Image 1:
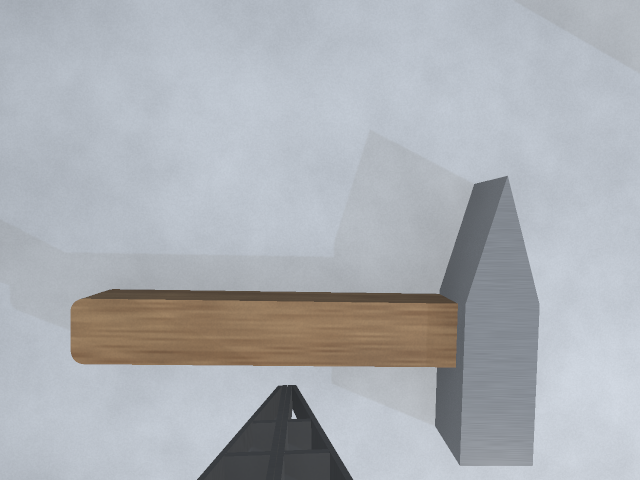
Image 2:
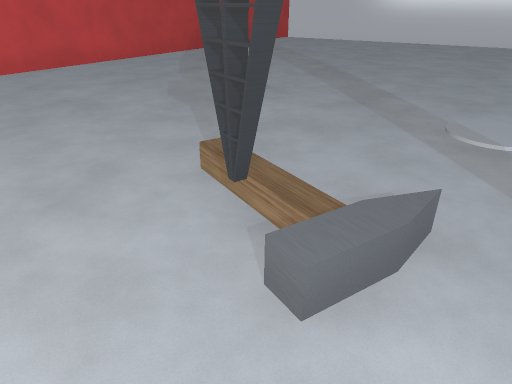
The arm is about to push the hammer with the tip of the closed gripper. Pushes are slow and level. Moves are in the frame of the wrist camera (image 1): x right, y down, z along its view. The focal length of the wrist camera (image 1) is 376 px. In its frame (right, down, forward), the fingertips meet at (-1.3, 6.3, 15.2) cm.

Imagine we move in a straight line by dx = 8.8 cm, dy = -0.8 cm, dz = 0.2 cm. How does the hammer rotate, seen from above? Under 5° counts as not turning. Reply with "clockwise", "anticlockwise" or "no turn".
anticlockwise
